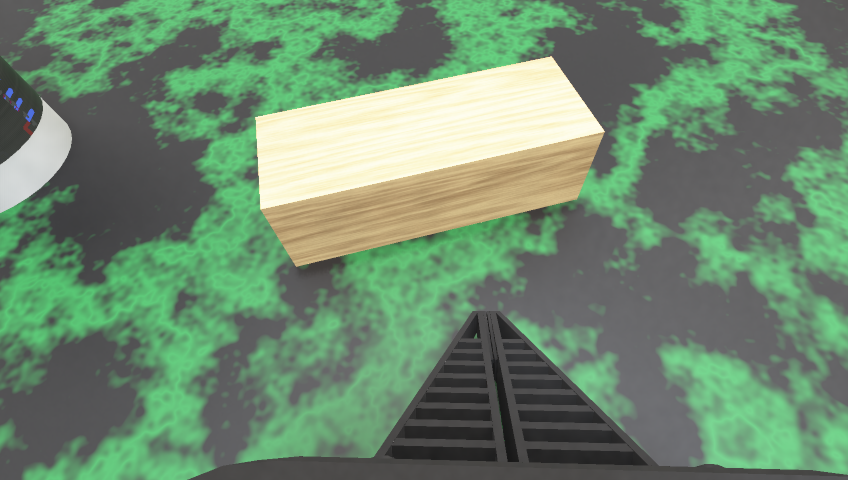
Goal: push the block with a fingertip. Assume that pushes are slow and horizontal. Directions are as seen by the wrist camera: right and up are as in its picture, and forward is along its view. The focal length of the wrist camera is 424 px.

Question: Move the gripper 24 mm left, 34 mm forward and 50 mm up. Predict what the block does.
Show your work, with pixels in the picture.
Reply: The push goes from (485, 320) to (401, 156).
In the picture, it goes mostly up.
The center of mass is at (425, 160). Projected to the push's height, it's at (425, 169).
The push's line passes left of the center of mass.
Pushing up, left of the center of mass, turns it clockwise.
Answer: It slides, and turns clockwise by about 25° (seen from above).

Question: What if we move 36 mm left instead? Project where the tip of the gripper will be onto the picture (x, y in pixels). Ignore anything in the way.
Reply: (348, 320)

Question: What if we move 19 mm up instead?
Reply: (485, 248)
